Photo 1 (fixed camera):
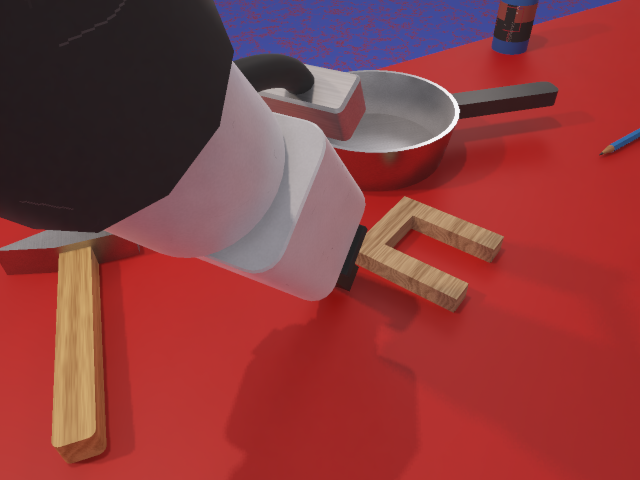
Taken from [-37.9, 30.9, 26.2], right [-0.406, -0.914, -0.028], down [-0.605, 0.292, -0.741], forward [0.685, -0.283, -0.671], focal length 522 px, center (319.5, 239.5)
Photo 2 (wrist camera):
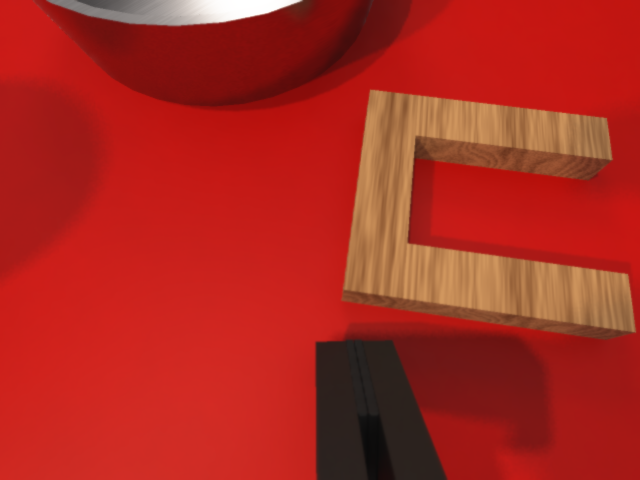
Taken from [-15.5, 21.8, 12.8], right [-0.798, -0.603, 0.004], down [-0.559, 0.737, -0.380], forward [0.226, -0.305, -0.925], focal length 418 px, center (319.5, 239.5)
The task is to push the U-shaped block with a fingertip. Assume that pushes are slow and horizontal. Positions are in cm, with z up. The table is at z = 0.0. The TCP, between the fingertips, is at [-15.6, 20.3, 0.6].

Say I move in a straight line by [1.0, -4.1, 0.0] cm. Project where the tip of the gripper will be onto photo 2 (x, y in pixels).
[402, 239]

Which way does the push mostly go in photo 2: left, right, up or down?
up

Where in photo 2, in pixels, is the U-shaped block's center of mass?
[460, 203]

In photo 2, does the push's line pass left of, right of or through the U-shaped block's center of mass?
Left of it

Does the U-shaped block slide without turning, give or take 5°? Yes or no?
No

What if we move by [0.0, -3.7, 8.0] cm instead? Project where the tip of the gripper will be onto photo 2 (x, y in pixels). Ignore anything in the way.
[567, 68]
